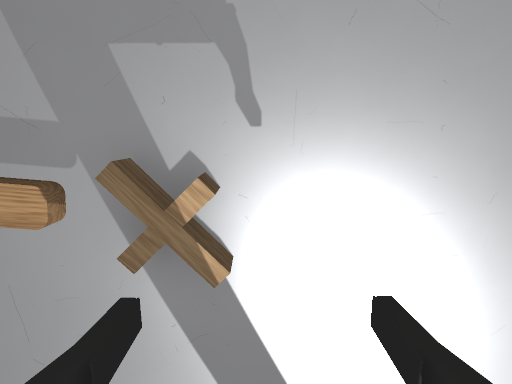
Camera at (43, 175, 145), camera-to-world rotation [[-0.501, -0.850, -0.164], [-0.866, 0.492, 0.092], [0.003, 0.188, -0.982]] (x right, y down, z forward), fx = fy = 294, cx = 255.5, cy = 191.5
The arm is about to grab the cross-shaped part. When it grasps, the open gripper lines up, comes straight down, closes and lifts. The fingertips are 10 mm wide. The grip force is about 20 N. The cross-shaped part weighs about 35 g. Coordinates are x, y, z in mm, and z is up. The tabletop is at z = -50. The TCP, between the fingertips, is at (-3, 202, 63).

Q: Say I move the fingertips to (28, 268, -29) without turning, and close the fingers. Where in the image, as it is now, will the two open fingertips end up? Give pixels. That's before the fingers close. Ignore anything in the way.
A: (81, 233) and (195, 232)

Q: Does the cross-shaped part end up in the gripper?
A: No.
